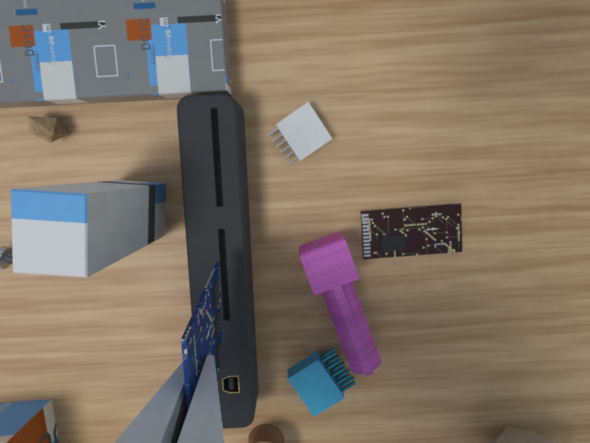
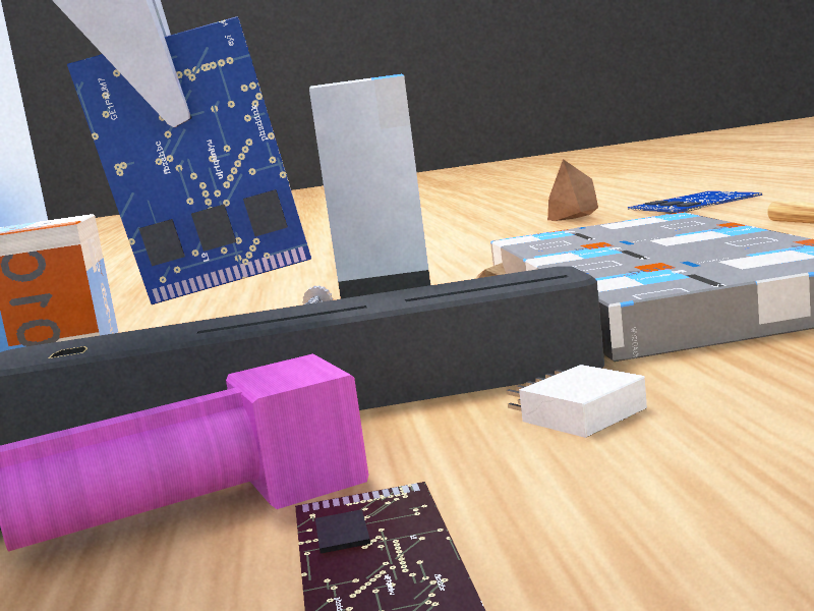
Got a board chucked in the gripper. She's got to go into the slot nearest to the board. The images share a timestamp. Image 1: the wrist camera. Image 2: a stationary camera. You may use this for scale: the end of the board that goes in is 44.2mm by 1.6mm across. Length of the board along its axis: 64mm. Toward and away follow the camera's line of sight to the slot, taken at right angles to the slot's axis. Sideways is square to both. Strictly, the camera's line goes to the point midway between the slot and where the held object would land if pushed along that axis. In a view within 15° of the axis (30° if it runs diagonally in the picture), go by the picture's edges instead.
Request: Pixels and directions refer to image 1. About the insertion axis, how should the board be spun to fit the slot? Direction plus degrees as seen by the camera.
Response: CCW 2°

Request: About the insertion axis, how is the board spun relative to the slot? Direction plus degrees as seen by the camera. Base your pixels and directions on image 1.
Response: CW 2°

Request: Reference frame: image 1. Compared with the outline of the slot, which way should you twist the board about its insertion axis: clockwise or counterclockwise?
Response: Twist it counterclockwise.

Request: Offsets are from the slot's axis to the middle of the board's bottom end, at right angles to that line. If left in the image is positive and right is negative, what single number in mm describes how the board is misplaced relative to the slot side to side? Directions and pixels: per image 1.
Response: -6 mm

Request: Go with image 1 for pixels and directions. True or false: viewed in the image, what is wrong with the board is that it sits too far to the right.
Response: True

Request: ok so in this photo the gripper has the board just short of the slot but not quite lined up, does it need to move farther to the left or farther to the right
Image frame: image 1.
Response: farther to the left

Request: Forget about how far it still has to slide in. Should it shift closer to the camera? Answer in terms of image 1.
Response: Yes

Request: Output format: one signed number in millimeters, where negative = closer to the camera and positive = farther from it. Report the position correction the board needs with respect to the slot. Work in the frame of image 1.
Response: -10

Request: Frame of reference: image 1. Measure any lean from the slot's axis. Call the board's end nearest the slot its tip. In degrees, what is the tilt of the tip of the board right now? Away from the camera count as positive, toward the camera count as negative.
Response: -6°

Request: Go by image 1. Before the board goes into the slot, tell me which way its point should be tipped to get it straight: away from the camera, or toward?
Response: Away

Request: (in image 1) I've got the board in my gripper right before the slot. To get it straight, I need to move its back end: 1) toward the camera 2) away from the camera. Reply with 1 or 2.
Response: 1

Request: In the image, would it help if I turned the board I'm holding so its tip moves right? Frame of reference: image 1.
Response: Yes

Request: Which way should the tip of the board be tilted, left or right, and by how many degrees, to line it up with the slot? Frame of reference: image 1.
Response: Right, 5 degrees
